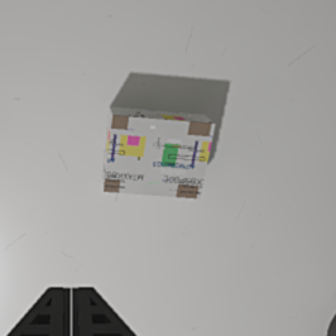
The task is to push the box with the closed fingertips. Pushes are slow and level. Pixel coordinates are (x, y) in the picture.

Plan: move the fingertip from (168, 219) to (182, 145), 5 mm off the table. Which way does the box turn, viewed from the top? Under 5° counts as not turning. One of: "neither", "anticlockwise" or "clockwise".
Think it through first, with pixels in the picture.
In the picture, it goes mostly up.
The center of mass is at (154, 152).
The push's line passes right of the center of mass.
Pushing up, right of the center of mass, turns it counterclockwise.
Answer: anticlockwise
